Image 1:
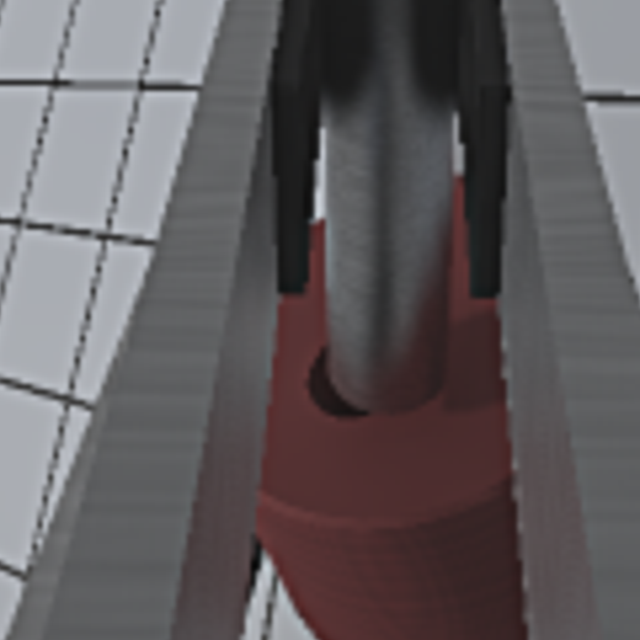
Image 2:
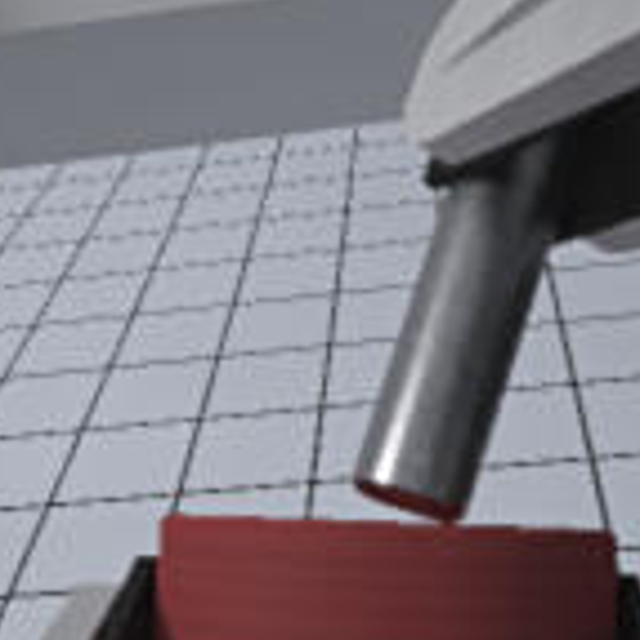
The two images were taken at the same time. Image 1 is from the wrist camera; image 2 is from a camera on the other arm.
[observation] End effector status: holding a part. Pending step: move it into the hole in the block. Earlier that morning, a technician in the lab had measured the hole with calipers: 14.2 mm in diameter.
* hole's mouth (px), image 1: (364, 368)
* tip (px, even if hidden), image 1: (388, 370)
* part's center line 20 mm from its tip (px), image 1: (389, 236)
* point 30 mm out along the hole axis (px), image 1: (282, 173)
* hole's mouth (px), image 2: (364, 521)
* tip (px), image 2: (405, 505)
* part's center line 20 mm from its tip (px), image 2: (458, 344)
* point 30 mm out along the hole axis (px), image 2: (373, 262)
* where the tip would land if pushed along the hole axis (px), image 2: (405, 522)
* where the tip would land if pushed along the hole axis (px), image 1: (393, 382)
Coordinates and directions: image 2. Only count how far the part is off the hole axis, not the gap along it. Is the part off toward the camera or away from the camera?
toward the camera
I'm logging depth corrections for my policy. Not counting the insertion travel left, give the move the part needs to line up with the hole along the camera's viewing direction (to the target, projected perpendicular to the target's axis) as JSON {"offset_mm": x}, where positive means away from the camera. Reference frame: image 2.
{"offset_mm": 1.1}
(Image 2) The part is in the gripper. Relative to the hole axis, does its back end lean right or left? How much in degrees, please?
right, 16 deg
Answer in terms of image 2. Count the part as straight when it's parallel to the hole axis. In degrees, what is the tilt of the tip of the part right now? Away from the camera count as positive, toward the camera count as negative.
-7°
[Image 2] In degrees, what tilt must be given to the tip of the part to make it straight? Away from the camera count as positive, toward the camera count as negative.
+7°
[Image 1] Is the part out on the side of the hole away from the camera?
No
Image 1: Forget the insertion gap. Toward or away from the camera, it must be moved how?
Away from the camera
